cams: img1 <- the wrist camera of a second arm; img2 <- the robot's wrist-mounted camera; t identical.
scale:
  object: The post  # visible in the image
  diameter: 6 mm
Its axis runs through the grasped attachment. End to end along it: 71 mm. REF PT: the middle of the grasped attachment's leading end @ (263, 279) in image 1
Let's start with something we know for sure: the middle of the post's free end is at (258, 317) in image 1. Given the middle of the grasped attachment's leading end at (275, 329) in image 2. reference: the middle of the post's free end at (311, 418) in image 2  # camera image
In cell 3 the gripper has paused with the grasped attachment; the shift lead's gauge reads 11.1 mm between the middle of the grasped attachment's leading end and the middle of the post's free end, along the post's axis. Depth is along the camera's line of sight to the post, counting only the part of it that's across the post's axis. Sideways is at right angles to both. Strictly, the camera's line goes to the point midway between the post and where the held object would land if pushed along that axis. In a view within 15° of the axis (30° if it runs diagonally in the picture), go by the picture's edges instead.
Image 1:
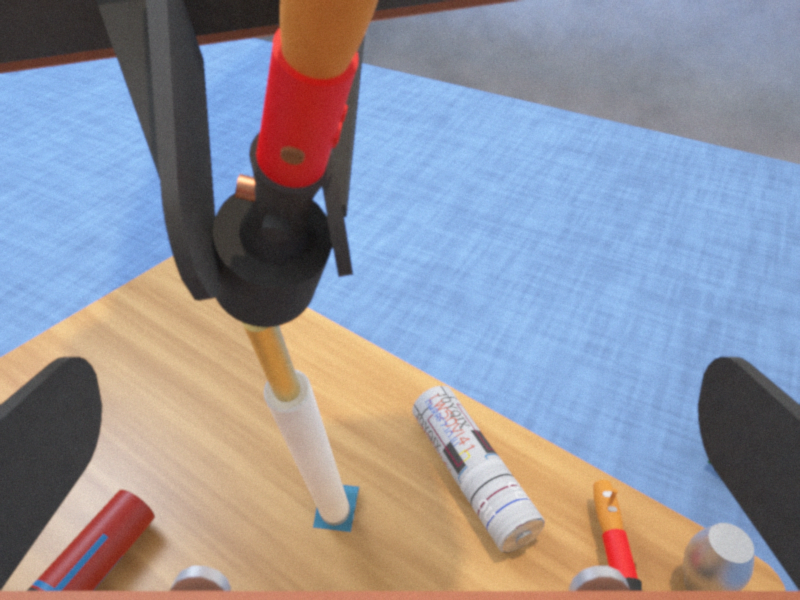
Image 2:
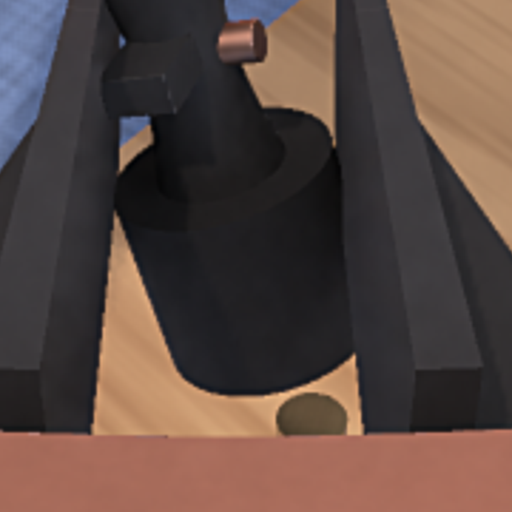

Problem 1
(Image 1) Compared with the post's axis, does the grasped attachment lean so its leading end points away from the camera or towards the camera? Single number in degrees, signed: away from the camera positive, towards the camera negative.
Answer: 13
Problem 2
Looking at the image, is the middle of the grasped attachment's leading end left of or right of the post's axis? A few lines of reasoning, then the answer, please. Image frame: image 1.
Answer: Leading end at (263, 279), post at (258, 317)
Gap along the axis ≈ 11.1 mm
Pushed straight on, it lands at (275, 313)
Its miss has a component of 17.6 px right
Scale that way ≈ 5.76 px/mm
Offset = 17.6 / 5.76 = 3.1 mm
=> right
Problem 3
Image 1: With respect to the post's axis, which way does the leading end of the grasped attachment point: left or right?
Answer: left
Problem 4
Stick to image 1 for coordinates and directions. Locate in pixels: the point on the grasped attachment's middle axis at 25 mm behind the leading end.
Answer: (282, 198)
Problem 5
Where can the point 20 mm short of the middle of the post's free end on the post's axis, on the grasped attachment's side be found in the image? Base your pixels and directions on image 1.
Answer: (232, 251)
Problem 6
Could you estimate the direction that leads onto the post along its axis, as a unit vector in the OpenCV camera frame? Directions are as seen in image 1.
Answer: [0.01, 0.51, 0.86]
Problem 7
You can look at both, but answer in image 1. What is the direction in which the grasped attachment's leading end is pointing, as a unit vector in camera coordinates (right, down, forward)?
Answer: [-0.28, 0.39, 0.88]
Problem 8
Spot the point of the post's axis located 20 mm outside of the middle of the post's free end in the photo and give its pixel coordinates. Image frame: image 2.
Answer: (318, 246)
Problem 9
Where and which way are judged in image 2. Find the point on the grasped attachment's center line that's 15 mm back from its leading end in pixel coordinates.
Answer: (223, 172)
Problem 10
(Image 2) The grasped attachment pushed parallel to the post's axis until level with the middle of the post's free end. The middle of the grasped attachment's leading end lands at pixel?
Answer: (274, 420)
